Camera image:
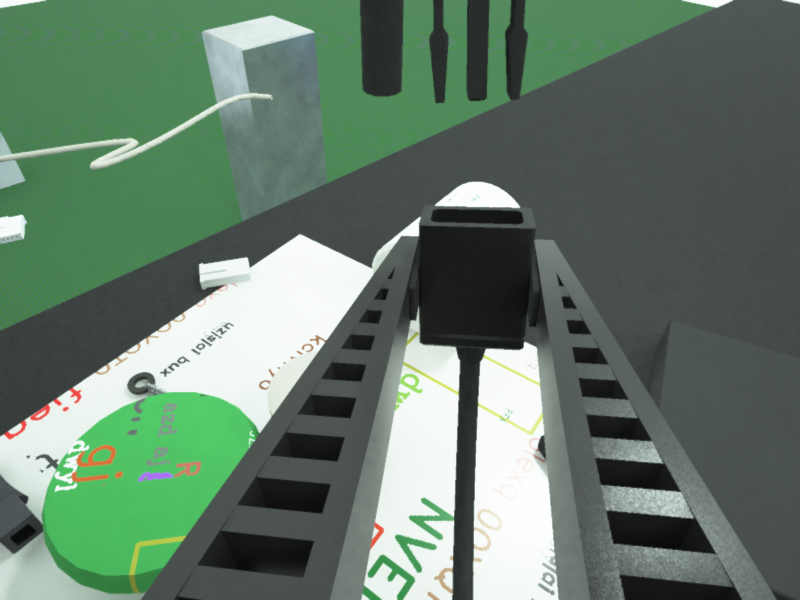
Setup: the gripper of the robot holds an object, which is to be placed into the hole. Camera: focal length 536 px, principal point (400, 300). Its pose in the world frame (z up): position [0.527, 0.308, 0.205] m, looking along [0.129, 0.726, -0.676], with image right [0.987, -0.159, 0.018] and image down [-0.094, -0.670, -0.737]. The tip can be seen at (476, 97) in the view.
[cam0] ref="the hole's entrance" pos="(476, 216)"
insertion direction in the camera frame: [0.02, 0.88, 0.47]
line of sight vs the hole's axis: 71 degrees
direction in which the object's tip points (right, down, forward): [0.06, 0.84, 0.54]
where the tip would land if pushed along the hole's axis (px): (471, 212)
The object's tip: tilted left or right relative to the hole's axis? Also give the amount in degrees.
1 degree right
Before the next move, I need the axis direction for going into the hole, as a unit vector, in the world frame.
[0.00, -0.25, -0.97]
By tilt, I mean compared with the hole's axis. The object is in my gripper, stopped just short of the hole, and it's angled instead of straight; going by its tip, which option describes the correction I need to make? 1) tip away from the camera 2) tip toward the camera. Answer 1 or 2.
2
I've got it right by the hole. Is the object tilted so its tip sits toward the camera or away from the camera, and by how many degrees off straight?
Tip away from the camera, 5°
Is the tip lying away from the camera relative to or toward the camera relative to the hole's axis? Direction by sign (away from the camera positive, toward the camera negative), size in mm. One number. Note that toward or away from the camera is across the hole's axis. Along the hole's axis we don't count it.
+3
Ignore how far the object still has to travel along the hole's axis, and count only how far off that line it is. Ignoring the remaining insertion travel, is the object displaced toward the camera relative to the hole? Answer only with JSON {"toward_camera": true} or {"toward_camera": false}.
{"toward_camera": false}
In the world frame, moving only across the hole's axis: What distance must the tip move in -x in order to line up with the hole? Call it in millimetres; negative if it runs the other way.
0
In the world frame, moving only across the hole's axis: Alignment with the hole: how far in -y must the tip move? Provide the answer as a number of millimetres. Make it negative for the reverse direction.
+3
